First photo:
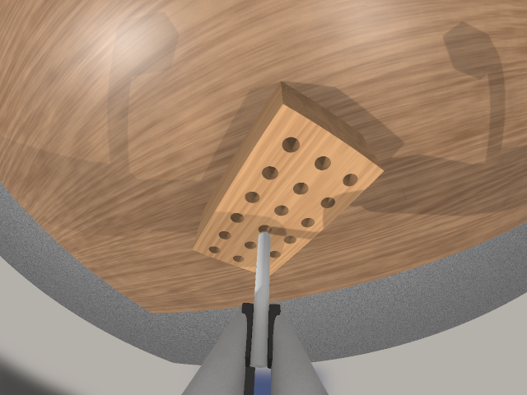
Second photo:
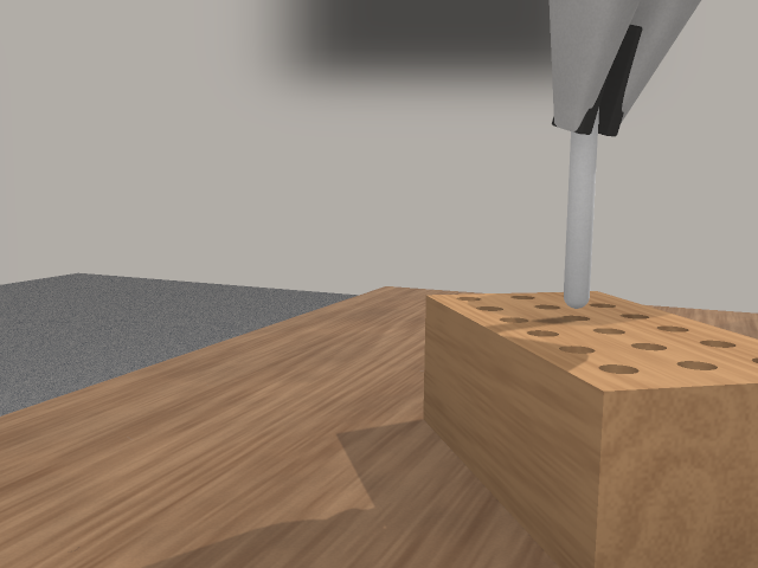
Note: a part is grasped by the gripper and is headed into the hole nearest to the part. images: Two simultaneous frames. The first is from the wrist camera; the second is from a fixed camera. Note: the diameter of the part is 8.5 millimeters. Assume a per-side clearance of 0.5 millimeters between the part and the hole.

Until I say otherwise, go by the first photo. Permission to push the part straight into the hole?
Yes. It's lined up and straight, so push it straight in.
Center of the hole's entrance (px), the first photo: (264, 229)
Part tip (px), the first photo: (264, 233)
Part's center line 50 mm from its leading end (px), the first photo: (261, 297)
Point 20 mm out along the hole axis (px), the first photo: (263, 252)
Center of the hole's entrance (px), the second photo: (575, 318)
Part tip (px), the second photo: (576, 308)
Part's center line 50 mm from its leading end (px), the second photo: (583, 156)
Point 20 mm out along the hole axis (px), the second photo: (578, 258)
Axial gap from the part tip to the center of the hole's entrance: 3.3 mm
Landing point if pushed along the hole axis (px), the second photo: (575, 318)
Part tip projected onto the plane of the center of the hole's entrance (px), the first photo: (264, 229)
